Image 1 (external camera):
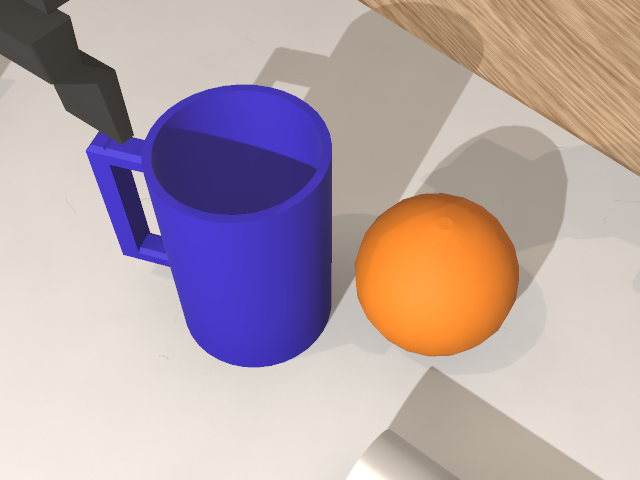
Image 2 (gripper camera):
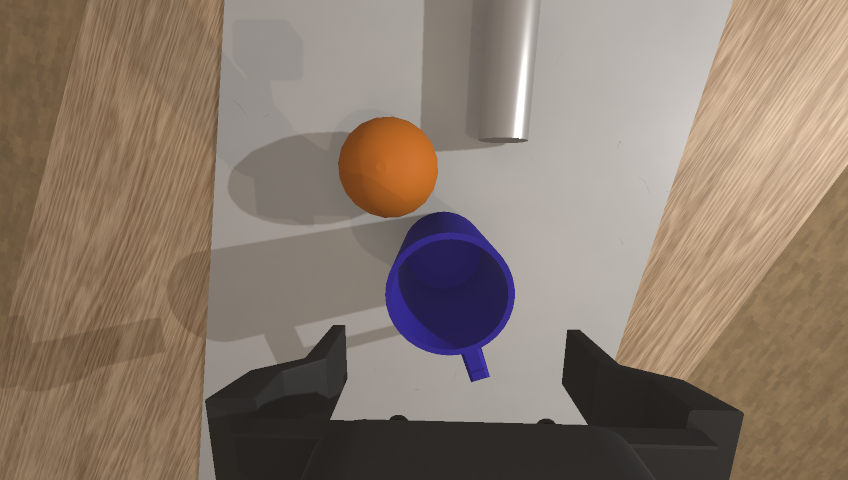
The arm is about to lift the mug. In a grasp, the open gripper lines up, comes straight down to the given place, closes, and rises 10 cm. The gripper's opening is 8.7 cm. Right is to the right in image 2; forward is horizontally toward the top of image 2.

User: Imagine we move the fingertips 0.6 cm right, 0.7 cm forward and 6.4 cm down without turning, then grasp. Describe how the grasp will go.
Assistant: It's held firmly, and lifts cleanly.

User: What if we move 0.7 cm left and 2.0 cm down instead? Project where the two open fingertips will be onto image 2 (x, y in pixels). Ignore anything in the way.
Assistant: [341, 329] and [530, 333]

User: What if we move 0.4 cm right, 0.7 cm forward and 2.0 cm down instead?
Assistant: [367, 314] and [557, 318]
